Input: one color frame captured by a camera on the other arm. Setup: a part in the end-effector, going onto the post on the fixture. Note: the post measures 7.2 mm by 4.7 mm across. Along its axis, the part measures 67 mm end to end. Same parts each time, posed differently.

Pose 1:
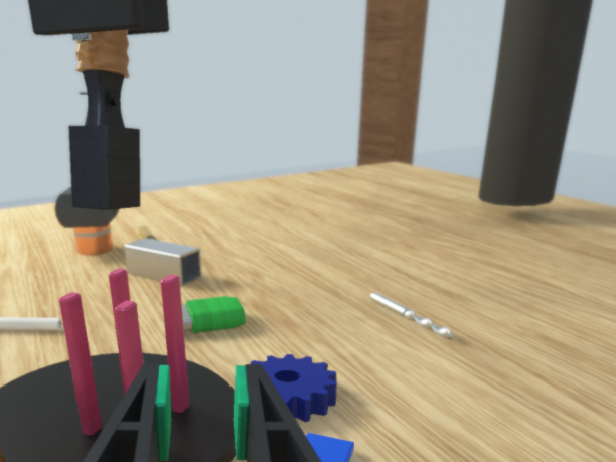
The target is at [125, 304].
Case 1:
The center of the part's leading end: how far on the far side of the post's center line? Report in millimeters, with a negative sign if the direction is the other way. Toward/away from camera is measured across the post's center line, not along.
-0.7

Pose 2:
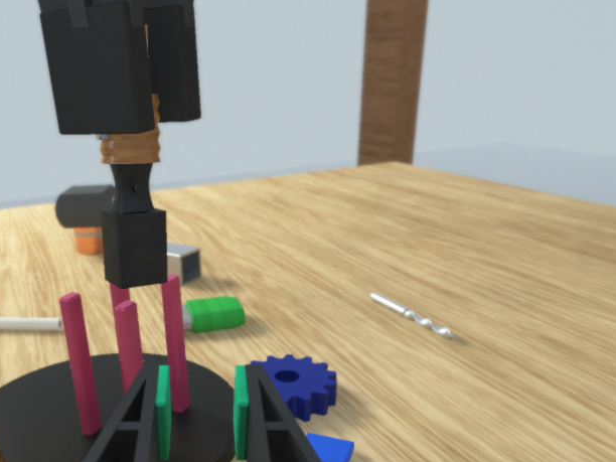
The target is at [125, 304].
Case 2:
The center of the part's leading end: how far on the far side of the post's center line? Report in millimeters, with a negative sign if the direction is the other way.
0.9
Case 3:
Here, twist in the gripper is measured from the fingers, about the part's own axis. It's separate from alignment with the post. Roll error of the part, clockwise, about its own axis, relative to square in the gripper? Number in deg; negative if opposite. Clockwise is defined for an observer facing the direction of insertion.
31

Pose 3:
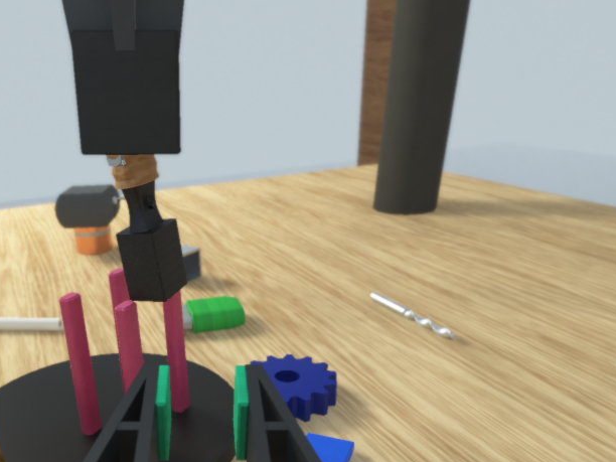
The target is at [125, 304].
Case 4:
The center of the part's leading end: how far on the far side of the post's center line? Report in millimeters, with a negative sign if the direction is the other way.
4.8
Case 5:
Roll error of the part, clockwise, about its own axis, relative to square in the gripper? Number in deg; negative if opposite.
27

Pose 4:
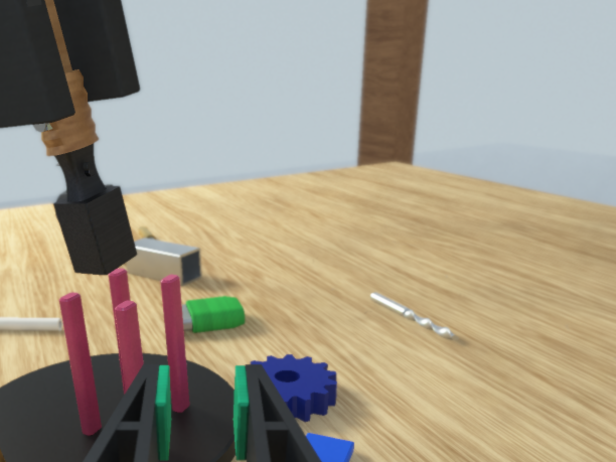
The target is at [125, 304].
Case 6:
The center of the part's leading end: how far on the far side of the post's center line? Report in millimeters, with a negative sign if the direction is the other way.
2.8
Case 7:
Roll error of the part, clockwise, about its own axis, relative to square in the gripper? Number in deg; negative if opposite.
1

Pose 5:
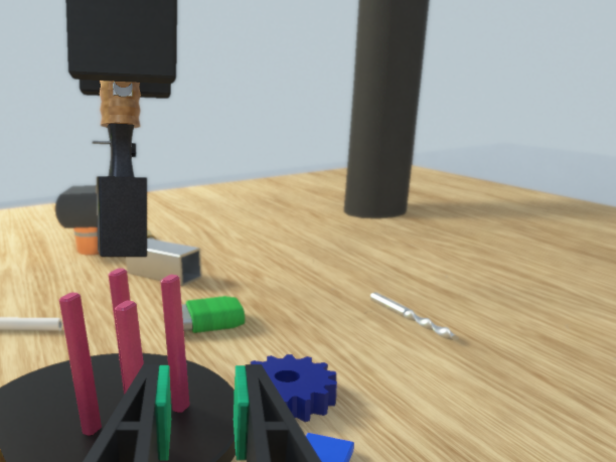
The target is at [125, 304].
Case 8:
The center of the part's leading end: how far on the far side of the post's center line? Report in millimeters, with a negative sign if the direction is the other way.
-4.8
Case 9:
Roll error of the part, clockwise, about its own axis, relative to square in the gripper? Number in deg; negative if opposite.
-6

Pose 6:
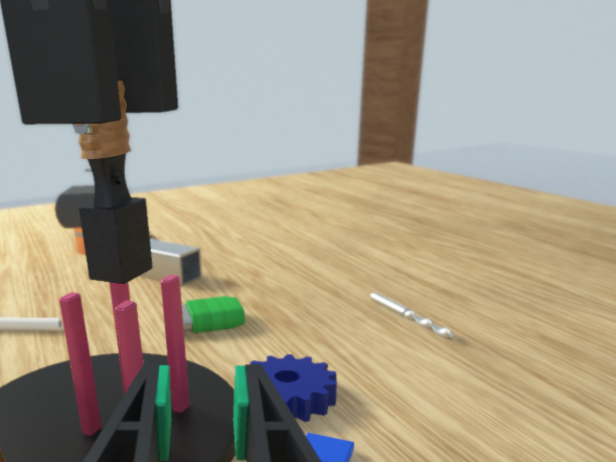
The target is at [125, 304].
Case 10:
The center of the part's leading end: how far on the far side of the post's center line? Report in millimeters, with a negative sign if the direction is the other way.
0.0
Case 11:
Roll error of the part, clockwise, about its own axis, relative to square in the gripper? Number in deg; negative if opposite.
0

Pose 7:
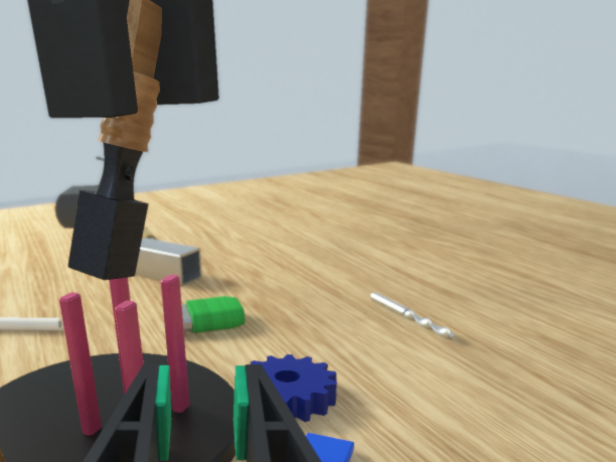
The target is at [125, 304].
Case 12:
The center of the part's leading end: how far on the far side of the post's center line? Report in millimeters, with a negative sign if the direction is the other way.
-7.8
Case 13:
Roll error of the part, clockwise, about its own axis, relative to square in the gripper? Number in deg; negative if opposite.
-13

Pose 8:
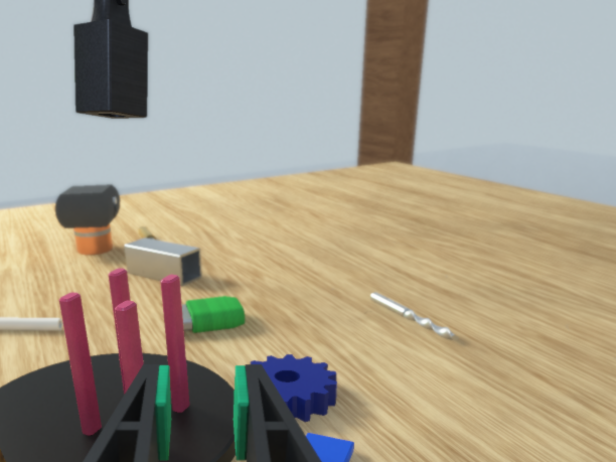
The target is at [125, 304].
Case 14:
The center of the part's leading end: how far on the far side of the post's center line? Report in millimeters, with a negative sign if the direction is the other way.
4.0
